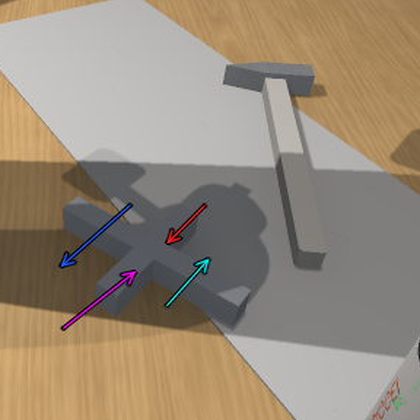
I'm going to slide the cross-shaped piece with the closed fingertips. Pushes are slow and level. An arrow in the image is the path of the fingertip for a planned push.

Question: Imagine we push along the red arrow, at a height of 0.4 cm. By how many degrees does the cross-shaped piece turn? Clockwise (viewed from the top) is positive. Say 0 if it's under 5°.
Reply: 0
